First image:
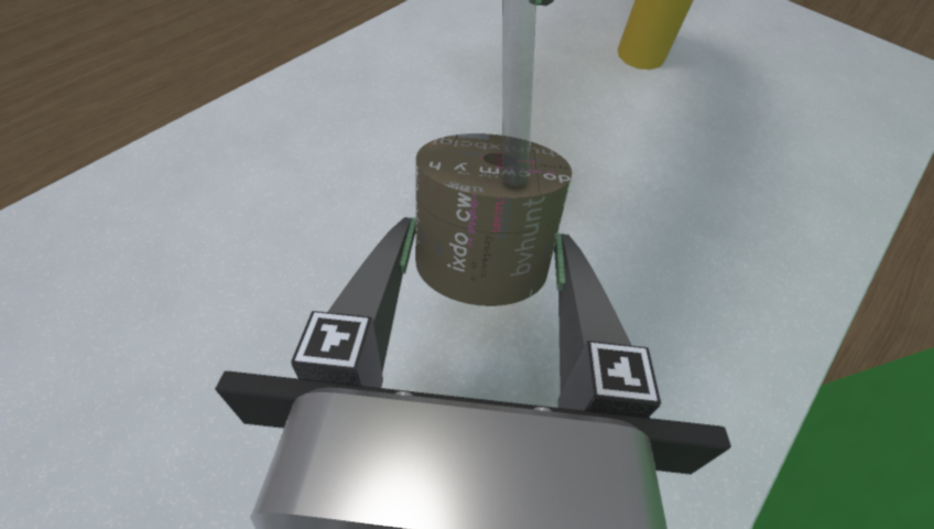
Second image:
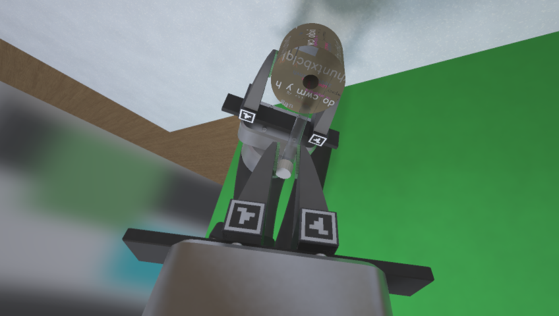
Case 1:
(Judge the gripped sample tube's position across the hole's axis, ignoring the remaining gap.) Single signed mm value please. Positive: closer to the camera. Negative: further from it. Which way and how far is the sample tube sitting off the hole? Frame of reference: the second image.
-22.5
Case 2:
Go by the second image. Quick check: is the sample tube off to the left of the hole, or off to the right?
It's off to the left.
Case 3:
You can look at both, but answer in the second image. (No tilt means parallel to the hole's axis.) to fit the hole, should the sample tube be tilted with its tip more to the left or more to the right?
left
